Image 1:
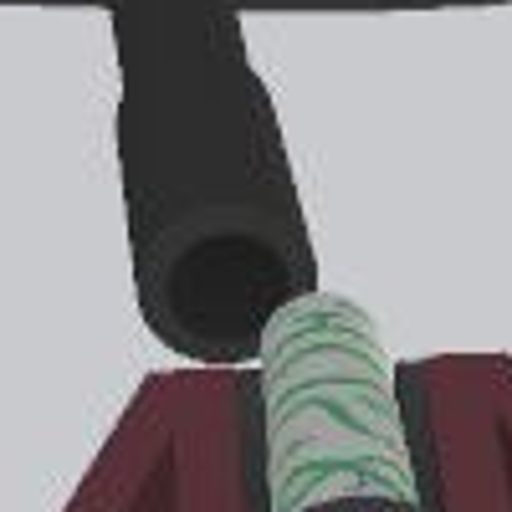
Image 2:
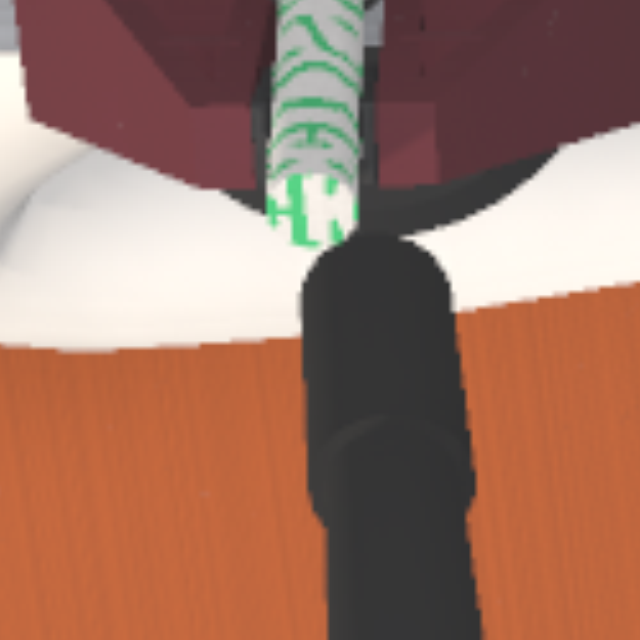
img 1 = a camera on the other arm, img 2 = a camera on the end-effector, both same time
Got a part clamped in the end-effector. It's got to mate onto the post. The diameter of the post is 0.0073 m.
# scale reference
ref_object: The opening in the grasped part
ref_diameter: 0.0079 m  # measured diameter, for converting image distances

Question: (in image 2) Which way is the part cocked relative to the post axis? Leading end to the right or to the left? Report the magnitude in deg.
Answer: 3 degrees left

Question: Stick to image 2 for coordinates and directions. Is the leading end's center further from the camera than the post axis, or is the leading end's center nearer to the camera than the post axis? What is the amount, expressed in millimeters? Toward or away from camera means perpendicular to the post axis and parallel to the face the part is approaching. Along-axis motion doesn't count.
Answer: 0.9 mm nearer

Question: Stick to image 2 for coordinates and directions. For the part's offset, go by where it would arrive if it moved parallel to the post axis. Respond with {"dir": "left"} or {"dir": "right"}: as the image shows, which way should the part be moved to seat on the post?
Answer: {"dir": "left"}

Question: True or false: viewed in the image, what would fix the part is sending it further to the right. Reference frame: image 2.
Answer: False

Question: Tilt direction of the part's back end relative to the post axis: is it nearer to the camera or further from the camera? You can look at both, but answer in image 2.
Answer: Nearer

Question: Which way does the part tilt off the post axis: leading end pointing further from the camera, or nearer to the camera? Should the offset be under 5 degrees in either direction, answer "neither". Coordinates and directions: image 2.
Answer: Further
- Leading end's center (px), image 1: x=228, y=288
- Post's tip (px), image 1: x=321, y=350
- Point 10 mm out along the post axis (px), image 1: x=313, y=294
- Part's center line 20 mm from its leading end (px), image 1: x=201, y=151
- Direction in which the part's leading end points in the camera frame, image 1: [0.16, 0.53, -0.83]
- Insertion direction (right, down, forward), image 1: [0.09, 0.38, -0.92]
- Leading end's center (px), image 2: x=376, y=300
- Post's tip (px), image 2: x=311, y=210
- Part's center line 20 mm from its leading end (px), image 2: x=389, y=448
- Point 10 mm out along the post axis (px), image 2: x=307, y=295
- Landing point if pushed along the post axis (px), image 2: x=378, y=206
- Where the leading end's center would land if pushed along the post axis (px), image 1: x=231, y=350

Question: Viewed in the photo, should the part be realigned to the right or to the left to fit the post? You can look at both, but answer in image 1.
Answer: Right

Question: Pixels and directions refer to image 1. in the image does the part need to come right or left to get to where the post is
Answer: right
